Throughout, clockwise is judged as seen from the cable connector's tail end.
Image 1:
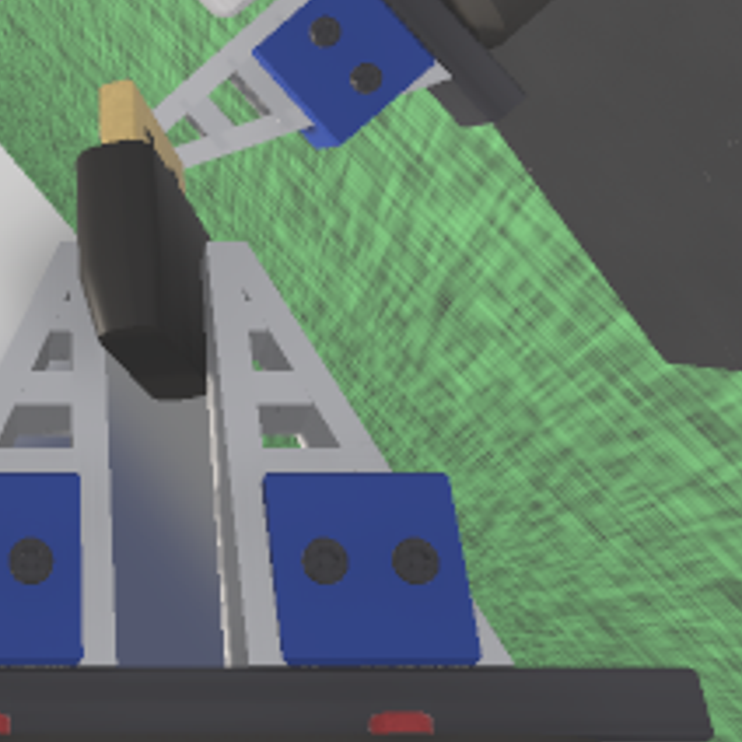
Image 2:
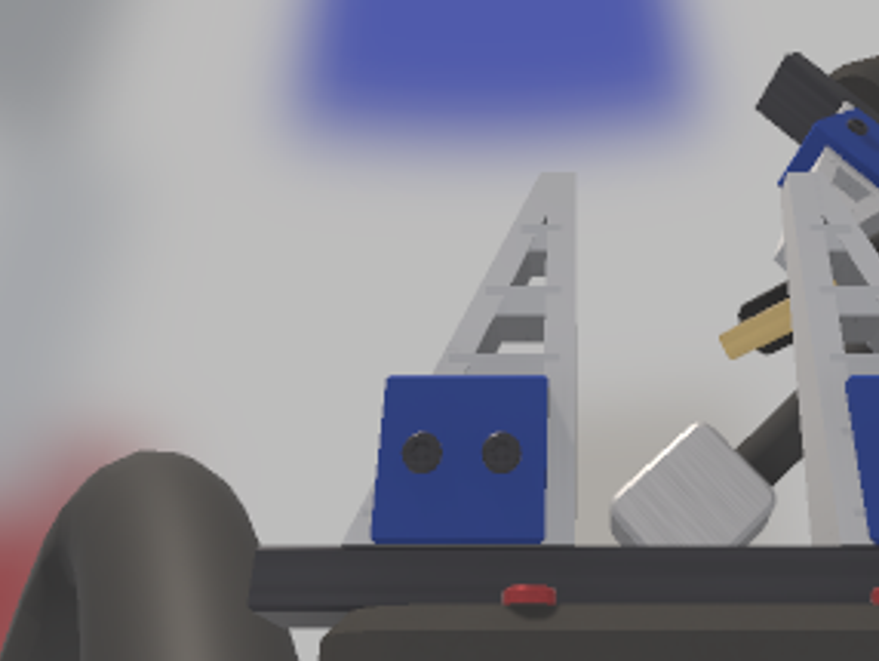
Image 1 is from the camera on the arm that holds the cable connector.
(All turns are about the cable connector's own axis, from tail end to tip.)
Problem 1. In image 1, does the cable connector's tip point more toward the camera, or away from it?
away
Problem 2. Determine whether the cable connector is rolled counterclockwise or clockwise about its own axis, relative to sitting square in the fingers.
counterclockwise
